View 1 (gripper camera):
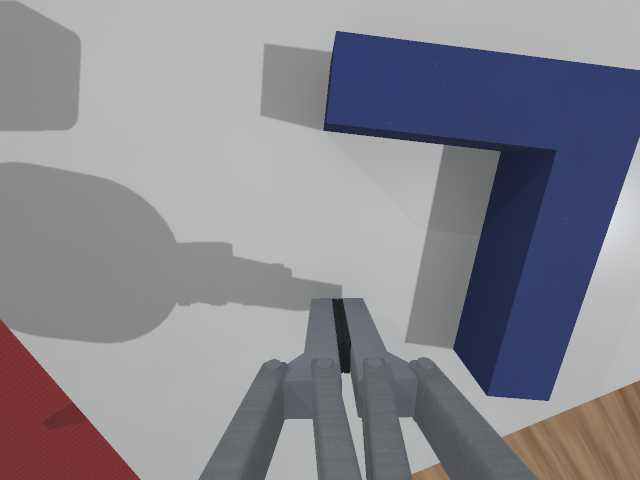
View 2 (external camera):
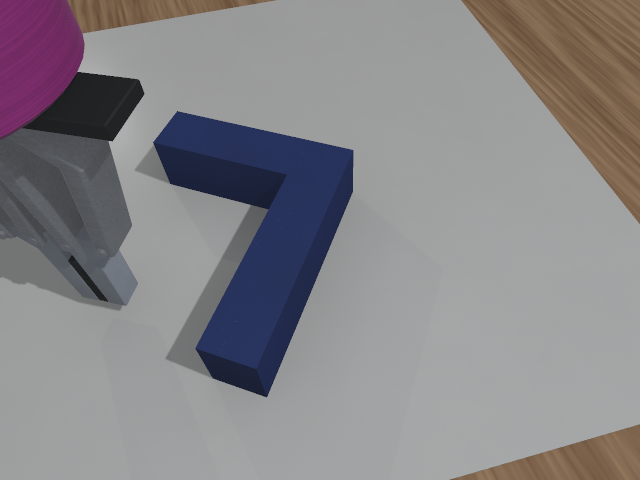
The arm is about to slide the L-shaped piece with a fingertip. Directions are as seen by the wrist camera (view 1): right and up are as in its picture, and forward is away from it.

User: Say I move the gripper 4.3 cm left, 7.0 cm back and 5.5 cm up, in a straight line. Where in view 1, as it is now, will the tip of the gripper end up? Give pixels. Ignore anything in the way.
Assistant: [173, 146]

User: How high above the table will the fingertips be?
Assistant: 6.4 cm

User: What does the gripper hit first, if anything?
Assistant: Nothing

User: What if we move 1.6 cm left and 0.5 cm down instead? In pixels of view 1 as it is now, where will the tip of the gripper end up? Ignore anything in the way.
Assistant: [302, 321]

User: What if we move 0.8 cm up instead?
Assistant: [337, 294]

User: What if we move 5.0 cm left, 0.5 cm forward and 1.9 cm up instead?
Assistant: [230, 268]
